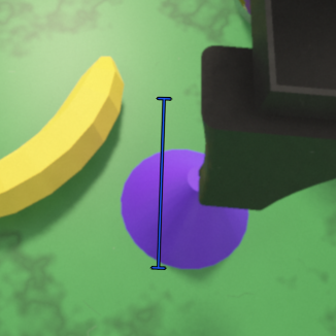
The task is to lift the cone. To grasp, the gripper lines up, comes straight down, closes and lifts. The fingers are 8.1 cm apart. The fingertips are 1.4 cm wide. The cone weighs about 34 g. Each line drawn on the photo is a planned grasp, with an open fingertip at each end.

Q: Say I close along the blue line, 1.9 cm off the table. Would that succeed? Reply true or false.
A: false
